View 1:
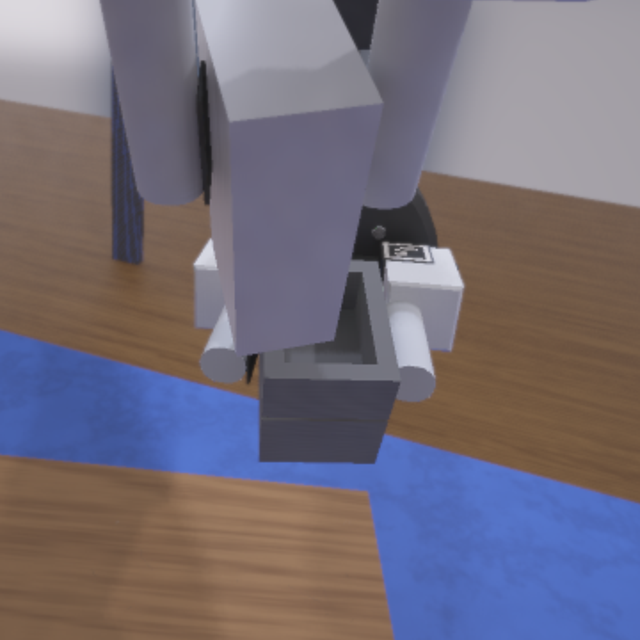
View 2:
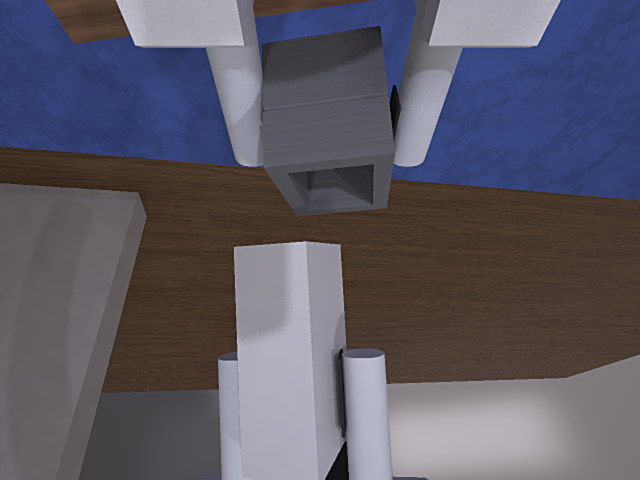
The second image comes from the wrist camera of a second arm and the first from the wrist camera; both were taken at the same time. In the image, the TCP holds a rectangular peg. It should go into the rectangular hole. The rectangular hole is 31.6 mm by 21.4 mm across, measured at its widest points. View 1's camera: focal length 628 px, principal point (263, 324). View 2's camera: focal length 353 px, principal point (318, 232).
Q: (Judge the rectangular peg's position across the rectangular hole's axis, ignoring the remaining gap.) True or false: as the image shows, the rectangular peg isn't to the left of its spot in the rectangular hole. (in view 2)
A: False
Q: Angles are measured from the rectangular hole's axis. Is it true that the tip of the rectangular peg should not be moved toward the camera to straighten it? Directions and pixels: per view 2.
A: Yes
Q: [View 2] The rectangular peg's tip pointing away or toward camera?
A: toward
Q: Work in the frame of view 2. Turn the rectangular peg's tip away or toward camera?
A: away
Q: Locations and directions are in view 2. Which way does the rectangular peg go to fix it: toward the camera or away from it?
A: Toward the camera, 8.2 mm.
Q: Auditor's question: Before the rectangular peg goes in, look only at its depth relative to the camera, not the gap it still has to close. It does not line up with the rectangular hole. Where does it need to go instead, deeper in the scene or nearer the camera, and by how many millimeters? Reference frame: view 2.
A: Nearer the camera, 8.2 mm
